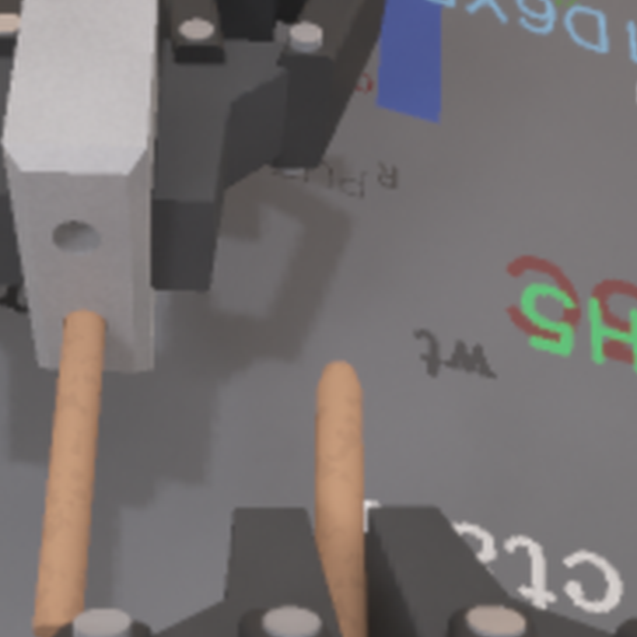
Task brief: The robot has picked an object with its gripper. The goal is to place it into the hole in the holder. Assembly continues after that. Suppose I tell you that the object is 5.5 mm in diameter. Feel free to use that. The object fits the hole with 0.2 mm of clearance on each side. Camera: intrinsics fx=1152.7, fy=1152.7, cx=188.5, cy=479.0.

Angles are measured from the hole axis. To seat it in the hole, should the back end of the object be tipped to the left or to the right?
right

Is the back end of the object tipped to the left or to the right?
left

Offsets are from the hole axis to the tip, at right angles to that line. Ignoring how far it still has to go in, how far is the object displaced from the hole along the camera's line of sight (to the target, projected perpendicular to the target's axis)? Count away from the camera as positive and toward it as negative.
+10.5 mm

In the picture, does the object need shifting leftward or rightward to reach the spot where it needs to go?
It needs shifting leftward.

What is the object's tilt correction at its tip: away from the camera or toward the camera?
The tip needs 6° toward the camera.

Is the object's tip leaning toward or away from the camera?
It's leaning away from the camera.
